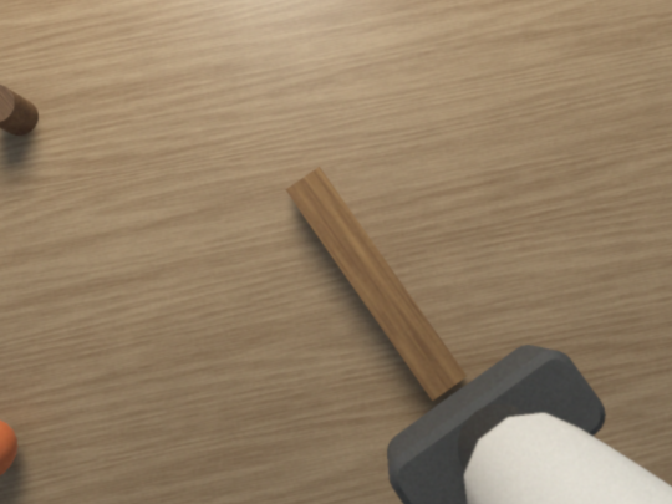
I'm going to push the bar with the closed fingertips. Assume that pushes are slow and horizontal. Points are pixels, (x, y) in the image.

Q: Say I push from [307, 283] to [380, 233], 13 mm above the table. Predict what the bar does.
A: It slides, and turns clockwise by about 30° (seen from above).
